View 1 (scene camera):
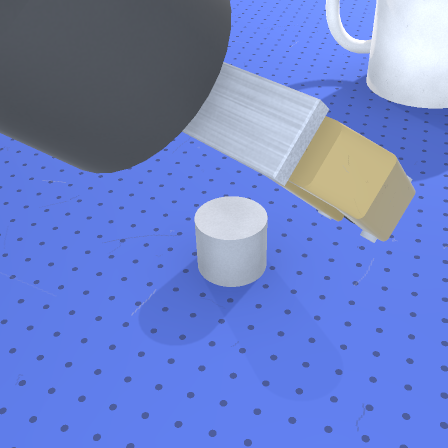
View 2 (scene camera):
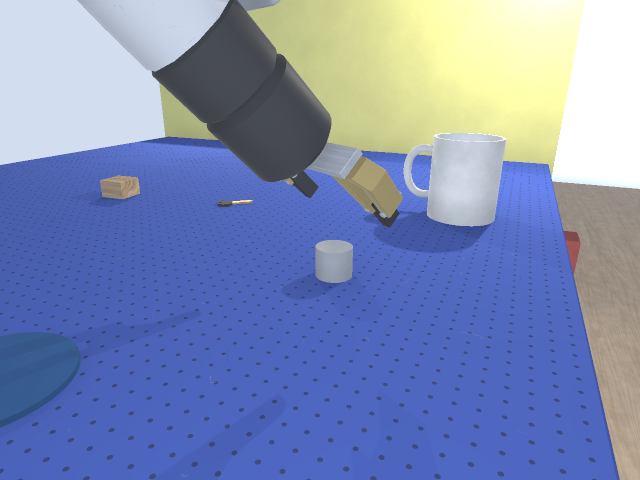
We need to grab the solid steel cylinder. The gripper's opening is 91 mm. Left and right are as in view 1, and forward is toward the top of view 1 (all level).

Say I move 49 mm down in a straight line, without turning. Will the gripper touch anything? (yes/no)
no
